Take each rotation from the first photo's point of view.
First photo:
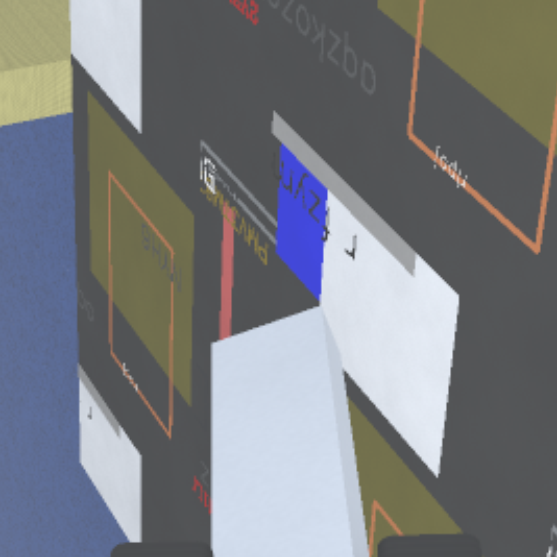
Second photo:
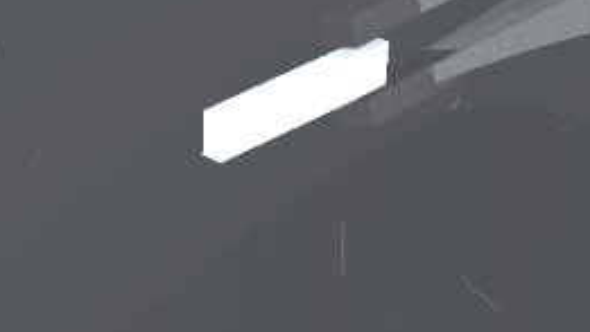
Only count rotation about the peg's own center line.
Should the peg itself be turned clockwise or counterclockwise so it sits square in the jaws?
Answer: clockwise
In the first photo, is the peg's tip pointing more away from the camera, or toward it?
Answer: away
